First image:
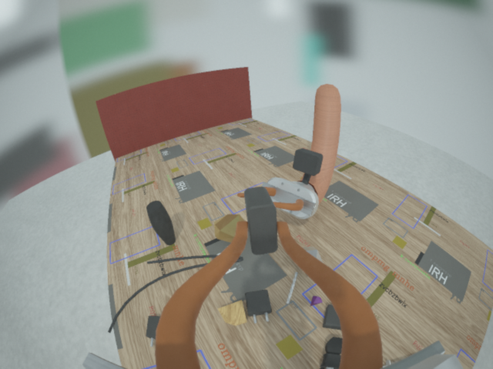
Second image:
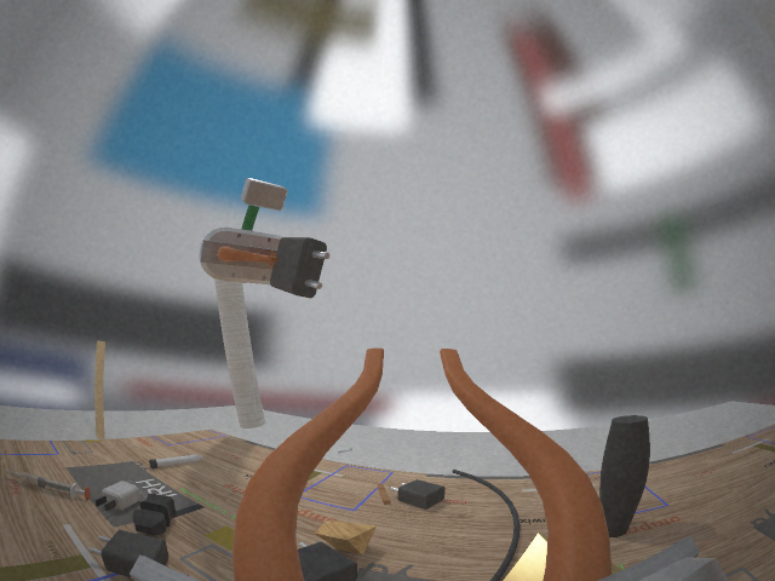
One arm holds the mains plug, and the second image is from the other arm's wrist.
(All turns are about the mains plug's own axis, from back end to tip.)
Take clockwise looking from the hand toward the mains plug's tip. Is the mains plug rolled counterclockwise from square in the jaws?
Yes
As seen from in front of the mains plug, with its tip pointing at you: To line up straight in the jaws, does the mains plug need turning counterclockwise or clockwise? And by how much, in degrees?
Counterclockwise, 7°
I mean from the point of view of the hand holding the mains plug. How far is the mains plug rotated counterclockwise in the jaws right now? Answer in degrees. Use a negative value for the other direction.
7
